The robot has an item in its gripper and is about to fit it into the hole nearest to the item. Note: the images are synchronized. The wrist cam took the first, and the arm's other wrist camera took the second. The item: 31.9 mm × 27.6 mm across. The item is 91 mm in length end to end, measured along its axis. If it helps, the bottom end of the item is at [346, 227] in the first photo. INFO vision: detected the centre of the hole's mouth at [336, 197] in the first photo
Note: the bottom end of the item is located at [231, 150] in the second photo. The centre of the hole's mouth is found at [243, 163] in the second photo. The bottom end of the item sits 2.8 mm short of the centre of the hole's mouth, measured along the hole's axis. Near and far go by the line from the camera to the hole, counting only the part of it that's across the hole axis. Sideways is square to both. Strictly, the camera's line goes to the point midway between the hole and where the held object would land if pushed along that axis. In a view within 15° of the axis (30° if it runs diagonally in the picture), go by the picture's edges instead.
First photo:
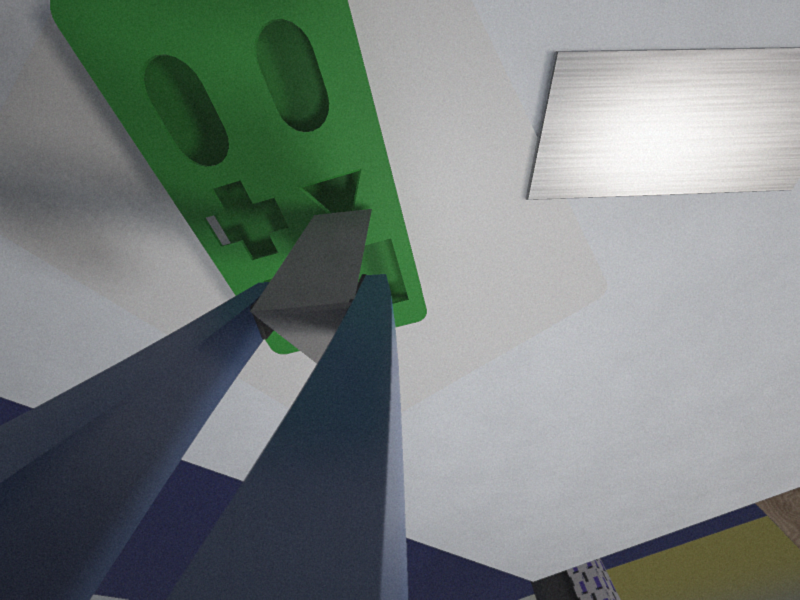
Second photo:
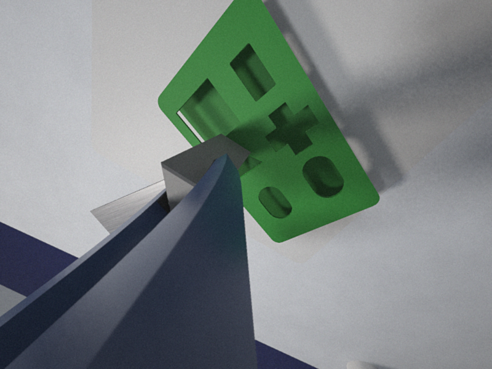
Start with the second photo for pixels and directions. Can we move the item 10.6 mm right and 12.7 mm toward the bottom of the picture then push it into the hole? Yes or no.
No. Swing the item's tail end 3° toward the bottom of the picture, pivoting on its leading end. Twist it 9° counterclockwise, as seen from its tail end. Then make that move, and slide it straight in.
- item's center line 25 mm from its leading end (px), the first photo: [340, 245]
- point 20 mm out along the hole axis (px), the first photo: [331, 206]
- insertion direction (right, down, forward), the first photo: [-0.06, -0.53, 0.85]
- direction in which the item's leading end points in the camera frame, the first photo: [-0.02, -0.57, 0.82]
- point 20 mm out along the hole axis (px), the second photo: [238, 171]
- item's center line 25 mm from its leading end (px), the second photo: [223, 158]
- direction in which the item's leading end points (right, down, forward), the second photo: [0.21, -0.40, 0.89]
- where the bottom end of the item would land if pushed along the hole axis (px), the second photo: [232, 150]
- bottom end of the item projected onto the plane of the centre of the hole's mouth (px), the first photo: [347, 225]
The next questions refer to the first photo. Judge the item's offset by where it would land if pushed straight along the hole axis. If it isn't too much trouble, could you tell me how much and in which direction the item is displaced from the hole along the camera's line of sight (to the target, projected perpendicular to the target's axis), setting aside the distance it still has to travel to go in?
12.4 mm away from the camera
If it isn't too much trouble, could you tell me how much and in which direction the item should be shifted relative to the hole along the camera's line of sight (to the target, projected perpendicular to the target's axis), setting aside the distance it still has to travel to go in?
12.4 mm toward the camera
